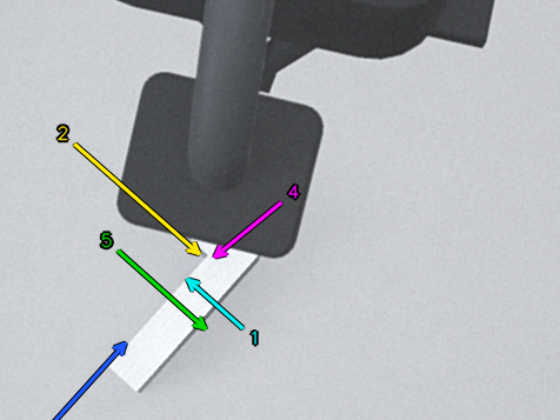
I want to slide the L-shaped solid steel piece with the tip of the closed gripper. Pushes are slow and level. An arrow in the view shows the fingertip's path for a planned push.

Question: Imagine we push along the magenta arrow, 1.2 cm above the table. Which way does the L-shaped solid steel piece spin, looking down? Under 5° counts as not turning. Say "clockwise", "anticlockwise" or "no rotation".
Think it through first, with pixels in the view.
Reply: The push goes from (280, 203) to (215, 256).
In the view, it goes mostly left.
The center of mass is at (186, 277).
The push's line passes through the center of mass.
Pushing left, through the center of mass, slides it with almost no turn.
Answer: no rotation
